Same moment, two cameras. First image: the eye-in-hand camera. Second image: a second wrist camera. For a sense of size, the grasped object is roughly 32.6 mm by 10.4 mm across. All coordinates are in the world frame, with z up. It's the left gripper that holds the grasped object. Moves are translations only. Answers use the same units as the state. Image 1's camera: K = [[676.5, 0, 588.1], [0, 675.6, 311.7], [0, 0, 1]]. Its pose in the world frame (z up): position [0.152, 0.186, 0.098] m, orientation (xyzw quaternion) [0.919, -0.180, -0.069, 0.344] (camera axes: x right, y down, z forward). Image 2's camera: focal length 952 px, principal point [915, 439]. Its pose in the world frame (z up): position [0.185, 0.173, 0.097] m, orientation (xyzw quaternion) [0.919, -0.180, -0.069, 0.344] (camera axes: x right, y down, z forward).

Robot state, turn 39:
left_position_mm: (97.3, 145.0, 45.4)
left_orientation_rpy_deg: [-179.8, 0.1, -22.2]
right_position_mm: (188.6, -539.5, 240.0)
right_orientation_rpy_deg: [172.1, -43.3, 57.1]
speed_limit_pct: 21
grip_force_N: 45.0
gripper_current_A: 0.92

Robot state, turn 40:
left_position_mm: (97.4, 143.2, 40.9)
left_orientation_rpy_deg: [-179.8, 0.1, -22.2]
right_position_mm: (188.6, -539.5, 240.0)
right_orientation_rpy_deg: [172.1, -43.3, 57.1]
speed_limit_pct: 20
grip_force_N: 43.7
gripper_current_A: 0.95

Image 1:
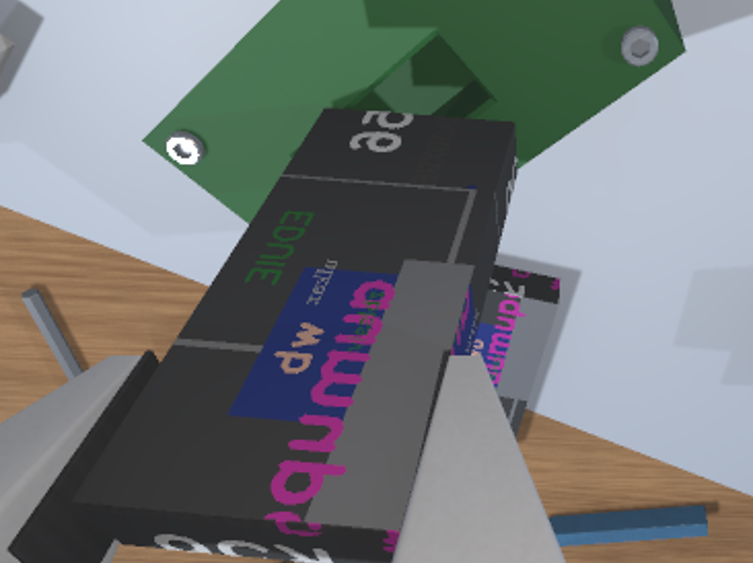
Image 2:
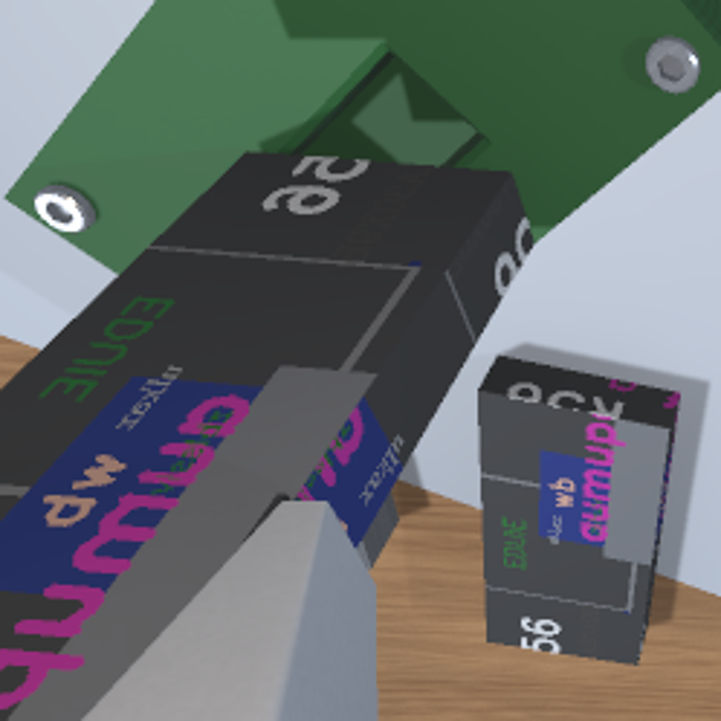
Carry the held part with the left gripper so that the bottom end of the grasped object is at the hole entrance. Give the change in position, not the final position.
(-5.2, 3.4, -2.0)

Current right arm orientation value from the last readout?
[172.1, -43.3, 57.1]
